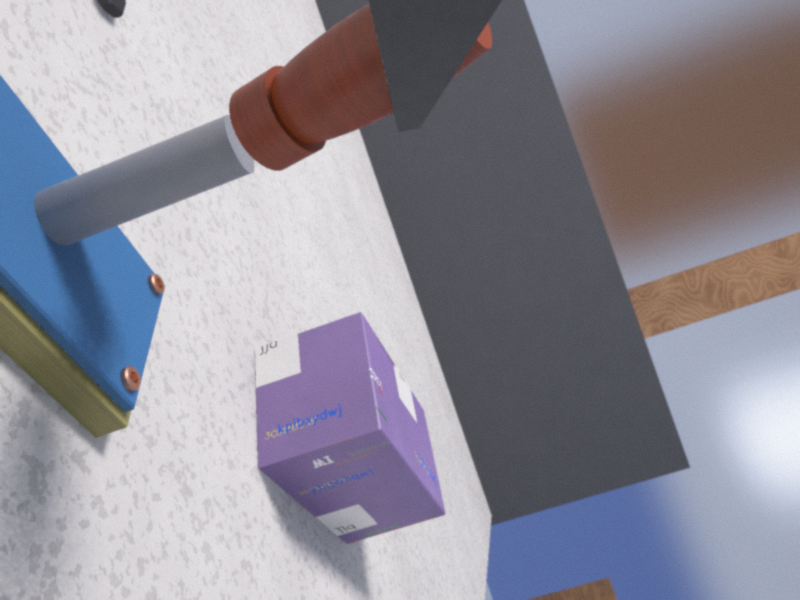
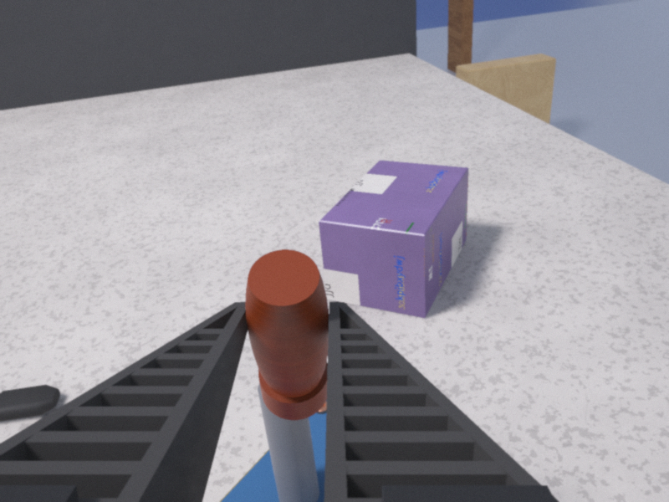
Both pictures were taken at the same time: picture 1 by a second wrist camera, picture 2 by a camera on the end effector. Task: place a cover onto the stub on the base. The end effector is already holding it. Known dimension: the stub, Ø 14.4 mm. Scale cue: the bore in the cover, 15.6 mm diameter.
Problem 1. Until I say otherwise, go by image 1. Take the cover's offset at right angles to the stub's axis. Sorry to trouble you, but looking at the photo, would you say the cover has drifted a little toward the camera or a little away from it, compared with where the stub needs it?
toward
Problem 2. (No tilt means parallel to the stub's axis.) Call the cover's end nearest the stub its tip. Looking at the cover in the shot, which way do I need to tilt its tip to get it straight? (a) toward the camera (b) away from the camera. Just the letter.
a
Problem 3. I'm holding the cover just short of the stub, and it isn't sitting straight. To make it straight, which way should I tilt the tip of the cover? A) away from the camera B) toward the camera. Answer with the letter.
B
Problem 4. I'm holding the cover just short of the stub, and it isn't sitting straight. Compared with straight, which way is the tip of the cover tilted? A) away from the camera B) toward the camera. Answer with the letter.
A
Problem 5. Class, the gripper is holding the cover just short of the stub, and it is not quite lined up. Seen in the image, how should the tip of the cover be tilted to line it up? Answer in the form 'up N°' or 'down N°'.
up 7°
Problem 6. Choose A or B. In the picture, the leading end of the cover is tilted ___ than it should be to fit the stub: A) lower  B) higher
A
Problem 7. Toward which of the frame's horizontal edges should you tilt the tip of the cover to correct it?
Toward the top edge
